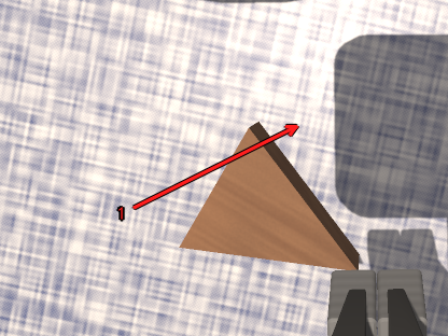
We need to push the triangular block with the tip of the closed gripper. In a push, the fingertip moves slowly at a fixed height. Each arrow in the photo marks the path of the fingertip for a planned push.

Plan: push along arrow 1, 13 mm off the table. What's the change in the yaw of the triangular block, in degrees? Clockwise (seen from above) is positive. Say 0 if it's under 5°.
29

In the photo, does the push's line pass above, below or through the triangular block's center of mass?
Above it

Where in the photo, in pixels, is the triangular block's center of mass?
(266, 209)

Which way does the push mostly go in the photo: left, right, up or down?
right

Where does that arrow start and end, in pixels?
From (134, 207) to (296, 126)
